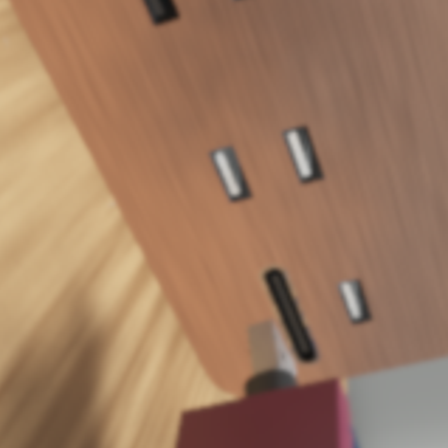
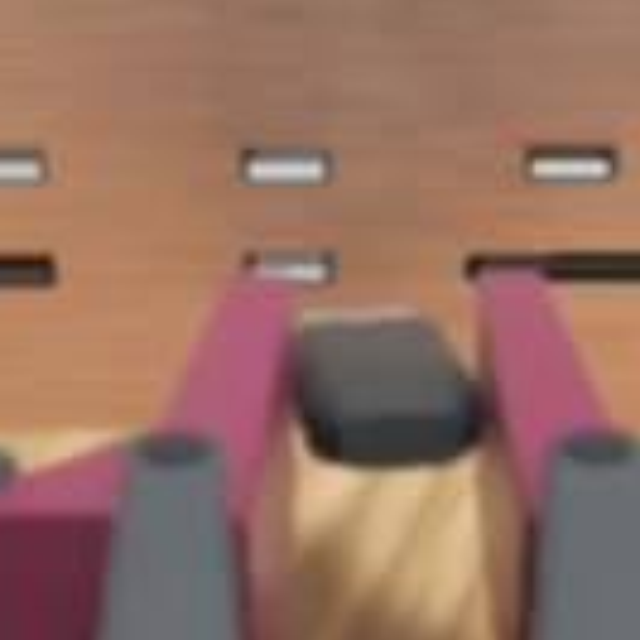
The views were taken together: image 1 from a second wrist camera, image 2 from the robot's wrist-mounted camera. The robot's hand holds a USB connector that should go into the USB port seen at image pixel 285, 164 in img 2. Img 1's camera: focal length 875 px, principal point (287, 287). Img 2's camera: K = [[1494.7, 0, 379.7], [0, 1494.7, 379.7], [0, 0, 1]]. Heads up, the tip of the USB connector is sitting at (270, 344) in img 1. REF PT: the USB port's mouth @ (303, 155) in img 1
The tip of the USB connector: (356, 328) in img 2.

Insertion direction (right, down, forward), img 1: [0.01, -0.63, 0.77]
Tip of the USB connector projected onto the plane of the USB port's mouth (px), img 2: (361, 228)
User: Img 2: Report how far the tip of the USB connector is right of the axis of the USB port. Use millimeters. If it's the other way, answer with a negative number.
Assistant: 11.4
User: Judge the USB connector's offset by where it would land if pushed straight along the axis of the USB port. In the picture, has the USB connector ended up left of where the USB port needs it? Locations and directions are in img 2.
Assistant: No
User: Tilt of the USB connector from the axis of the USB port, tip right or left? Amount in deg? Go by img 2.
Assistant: 5.4 degrees left
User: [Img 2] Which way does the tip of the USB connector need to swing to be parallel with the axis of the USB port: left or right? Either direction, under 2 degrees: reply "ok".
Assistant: Right
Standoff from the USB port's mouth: 39.5 mm
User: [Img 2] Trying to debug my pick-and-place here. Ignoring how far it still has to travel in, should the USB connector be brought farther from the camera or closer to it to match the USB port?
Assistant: Closer
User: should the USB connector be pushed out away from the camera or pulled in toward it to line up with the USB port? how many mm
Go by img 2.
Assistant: pulled in toward the camera, 7.3 mm
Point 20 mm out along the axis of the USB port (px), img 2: (275, 205)
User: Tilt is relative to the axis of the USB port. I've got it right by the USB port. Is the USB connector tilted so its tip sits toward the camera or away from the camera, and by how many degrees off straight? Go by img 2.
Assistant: Tip away from the camera, 7.1°
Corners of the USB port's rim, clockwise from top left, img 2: (238, 146), (331, 146), (332, 183), (239, 183)
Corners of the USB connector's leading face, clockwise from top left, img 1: (245, 325), (272, 317), (294, 362), (269, 370)
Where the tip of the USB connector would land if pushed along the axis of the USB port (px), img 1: (275, 209)
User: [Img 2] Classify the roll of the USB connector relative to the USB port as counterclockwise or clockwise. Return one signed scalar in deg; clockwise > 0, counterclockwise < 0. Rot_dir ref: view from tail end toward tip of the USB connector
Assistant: 0.0
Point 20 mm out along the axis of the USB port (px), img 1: (304, 215)
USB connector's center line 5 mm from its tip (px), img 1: (274, 367)
